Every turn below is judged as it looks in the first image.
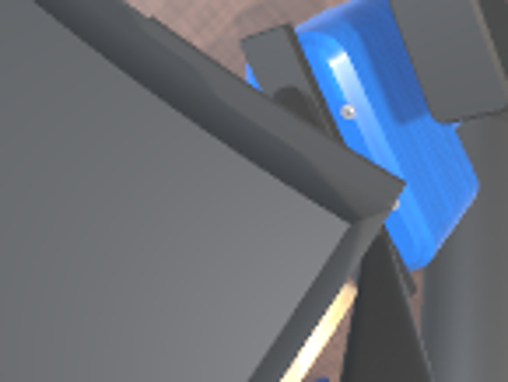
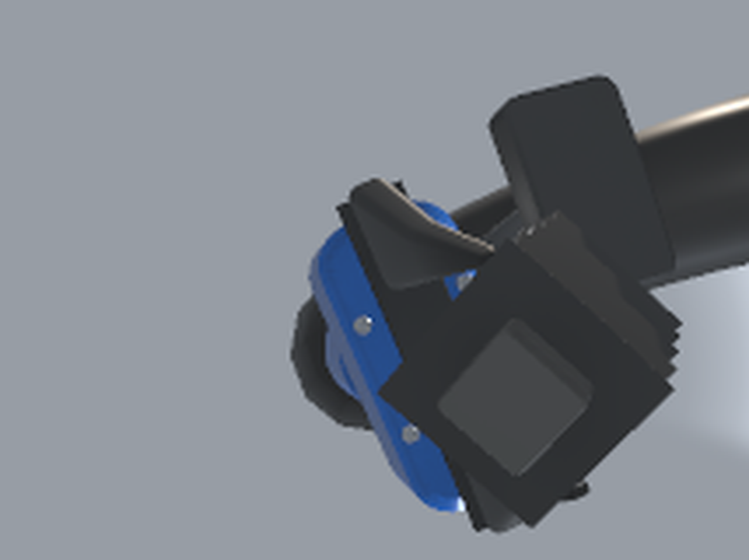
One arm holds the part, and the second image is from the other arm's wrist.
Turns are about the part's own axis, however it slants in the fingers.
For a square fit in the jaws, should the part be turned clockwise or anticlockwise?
Anticlockwise

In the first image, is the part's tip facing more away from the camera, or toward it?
Away

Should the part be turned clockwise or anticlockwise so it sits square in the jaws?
Anticlockwise
